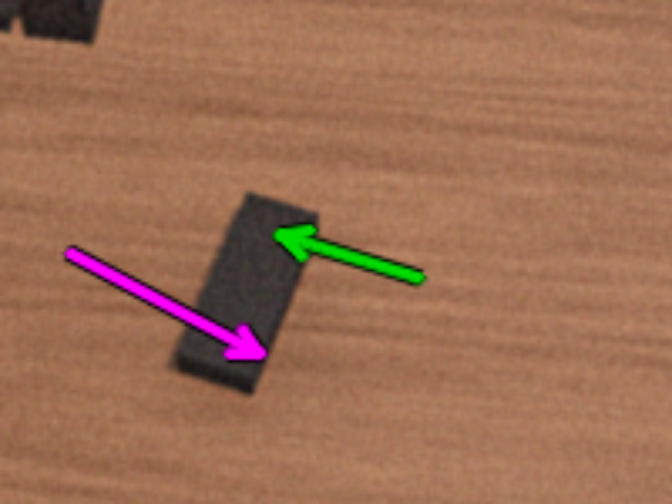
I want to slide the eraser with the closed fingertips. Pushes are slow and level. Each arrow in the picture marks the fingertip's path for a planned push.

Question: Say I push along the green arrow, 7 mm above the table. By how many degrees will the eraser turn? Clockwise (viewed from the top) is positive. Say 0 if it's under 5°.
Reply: -27

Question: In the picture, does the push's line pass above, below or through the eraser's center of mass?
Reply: Above it

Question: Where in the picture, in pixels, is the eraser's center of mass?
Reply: [249, 291]

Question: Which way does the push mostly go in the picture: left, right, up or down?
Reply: left

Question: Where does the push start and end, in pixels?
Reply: From [418, 278] to [281, 235]
